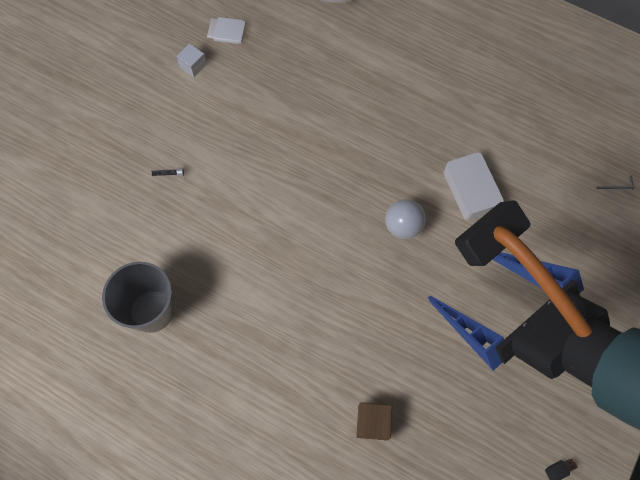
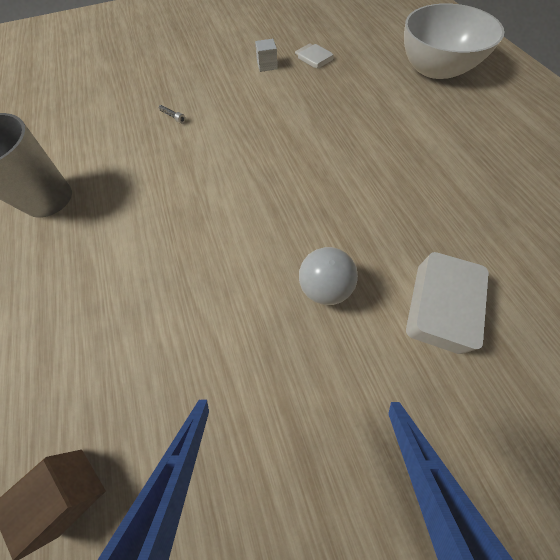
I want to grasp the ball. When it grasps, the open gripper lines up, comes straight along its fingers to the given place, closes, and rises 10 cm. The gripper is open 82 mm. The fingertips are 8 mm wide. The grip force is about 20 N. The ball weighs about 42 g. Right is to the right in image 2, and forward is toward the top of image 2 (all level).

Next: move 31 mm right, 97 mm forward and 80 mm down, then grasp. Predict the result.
It's held firmly, and lifts cleanly.

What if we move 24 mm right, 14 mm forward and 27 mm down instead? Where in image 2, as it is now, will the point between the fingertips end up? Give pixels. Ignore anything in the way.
(339, 380)

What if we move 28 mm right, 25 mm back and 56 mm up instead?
(432, 530)
